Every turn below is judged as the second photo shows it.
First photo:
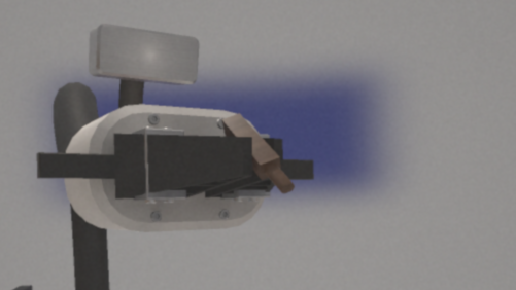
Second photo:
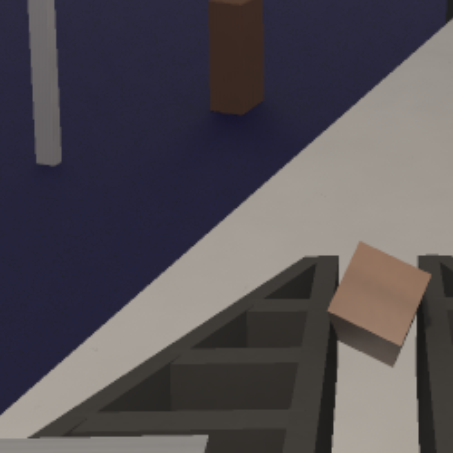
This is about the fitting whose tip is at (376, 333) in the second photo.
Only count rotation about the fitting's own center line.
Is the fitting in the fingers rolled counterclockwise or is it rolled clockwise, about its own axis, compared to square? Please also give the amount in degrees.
25 degrees clockwise
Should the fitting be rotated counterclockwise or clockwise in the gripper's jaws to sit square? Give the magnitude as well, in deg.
25 degrees counterclockwise
